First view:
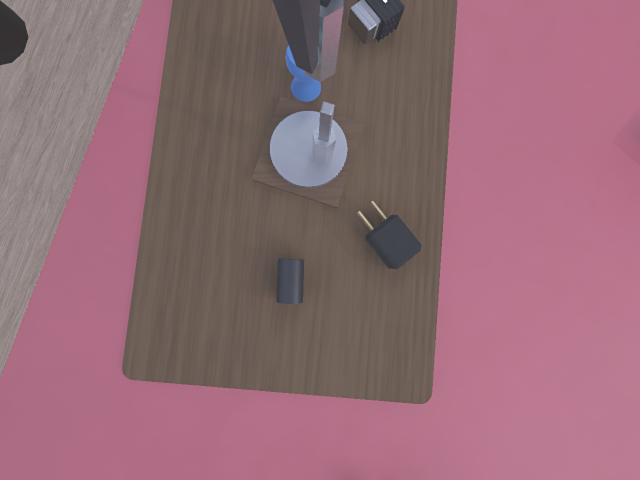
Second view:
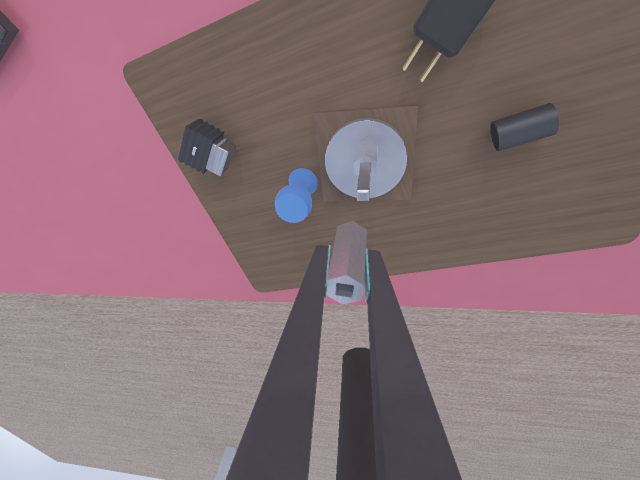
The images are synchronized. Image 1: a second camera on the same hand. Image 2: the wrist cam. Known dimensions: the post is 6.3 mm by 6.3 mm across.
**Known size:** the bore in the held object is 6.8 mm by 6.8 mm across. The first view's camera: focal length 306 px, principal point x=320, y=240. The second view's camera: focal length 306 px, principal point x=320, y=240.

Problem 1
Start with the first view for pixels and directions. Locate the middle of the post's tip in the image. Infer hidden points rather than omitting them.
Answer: x=327, y=107
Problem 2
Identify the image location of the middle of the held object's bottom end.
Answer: x=319, y=65
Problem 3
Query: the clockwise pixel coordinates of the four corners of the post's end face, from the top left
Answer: x=324, y=101, x=333, y=104, x=330, y=113, x=321, y=110
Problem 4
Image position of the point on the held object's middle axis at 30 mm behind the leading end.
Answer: x=321, y=11
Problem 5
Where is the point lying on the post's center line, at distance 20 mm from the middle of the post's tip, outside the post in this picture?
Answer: x=329, y=85
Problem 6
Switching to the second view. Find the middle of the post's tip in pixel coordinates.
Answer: x=362, y=196
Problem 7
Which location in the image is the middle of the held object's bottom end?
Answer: x=351, y=234
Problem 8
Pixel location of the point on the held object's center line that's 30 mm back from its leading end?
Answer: x=345, y=278
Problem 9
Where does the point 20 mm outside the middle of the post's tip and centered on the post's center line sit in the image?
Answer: x=361, y=217
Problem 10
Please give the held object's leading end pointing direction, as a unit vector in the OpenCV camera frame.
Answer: [0.15, -0.59, 0.79]
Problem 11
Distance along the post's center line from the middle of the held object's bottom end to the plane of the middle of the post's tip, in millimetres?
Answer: 24.5 mm
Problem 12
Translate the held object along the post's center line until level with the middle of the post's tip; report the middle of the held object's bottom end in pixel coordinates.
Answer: x=354, y=207
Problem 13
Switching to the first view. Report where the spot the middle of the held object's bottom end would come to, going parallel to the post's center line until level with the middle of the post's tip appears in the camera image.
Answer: x=318, y=95
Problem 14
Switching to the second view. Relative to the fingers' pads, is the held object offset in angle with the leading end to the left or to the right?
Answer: Right
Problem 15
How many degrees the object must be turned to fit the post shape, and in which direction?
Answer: 9° counterclockwise
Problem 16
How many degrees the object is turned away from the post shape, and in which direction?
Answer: 9° clockwise
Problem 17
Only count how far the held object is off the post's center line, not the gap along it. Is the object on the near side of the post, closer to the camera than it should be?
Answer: No
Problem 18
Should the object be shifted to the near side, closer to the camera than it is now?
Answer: Yes
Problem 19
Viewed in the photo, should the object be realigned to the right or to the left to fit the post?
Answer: Right
